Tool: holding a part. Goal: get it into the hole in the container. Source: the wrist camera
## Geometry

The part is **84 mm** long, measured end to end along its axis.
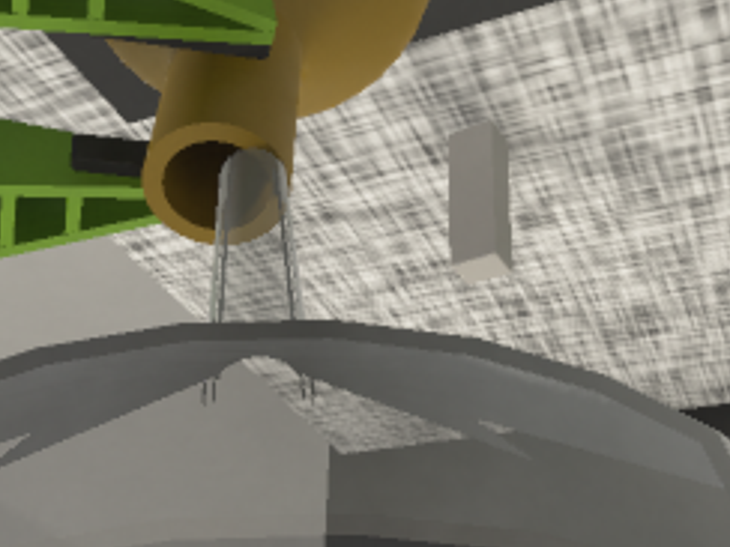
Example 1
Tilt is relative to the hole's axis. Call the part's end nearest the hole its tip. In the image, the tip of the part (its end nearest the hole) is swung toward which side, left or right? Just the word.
left

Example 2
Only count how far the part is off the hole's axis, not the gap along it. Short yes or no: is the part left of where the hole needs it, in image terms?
No

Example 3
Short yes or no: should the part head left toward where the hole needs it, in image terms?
Yes

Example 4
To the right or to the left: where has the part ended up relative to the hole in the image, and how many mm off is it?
To the right, 3.7 mm

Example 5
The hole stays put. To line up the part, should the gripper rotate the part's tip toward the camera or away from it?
Rotate the tip 10° toward the camera.

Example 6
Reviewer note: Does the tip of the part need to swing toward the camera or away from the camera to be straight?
The tip needs to swing 10° toward the camera.

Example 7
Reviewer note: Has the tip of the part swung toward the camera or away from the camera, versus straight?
The tip has swung 10° away from the camera.

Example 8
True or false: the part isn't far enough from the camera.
True

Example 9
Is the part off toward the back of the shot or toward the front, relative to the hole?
Toward the front
